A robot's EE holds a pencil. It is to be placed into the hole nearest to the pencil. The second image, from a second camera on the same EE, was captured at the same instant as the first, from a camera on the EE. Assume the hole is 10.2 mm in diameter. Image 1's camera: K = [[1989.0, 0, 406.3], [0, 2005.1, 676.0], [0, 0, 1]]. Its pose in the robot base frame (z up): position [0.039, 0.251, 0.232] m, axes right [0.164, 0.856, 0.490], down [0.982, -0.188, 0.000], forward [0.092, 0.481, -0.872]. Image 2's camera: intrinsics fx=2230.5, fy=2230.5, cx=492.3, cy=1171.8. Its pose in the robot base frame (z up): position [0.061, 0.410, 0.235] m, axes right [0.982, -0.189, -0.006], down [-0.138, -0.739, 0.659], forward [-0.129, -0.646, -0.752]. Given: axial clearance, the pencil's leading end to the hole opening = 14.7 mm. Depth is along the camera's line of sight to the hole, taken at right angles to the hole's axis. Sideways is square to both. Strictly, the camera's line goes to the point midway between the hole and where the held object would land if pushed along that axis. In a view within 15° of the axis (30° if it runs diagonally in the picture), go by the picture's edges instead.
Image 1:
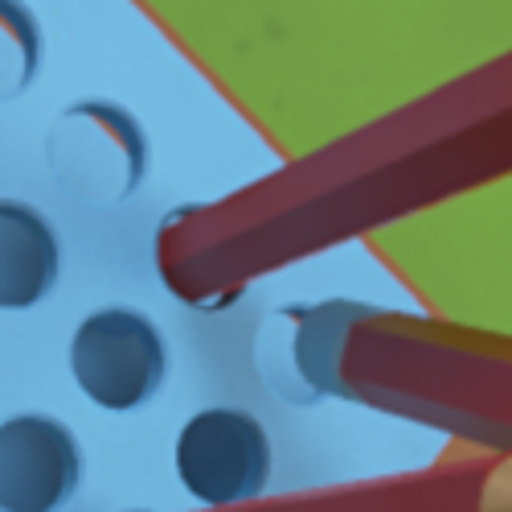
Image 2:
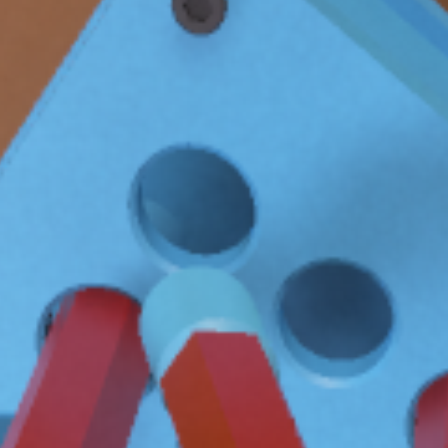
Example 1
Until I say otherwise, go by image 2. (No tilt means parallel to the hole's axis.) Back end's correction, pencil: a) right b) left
b

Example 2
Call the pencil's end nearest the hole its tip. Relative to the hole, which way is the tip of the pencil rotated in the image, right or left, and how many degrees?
Left, 15 degrees

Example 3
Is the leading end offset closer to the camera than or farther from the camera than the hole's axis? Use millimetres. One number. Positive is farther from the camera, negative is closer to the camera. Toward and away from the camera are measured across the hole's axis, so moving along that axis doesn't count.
3

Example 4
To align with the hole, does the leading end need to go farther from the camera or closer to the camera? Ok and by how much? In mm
3 mm closer

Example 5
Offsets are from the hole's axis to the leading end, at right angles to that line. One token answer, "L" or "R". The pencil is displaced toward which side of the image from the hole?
R
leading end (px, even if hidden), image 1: (334, 345)
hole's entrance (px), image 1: (301, 354)
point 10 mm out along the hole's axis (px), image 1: (344, 340)
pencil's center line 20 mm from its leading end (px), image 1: (418, 368)
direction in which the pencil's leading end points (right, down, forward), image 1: [-0.42, -0.25, 0.87]
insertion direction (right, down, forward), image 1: [-0.49, 0.00, 0.87]
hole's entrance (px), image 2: (195, 213)
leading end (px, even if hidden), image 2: (197, 320)
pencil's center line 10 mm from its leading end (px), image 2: (216, 374)
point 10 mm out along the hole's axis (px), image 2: (182, 254)
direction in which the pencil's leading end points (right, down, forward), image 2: [-0.24, -0.68, 0.69]
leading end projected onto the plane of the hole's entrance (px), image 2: (215, 257)
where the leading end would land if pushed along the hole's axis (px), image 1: (271, 365)

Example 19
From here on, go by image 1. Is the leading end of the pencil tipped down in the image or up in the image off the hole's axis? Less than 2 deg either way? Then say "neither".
up

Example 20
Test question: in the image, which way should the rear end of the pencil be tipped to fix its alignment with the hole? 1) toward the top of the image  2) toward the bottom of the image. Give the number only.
1
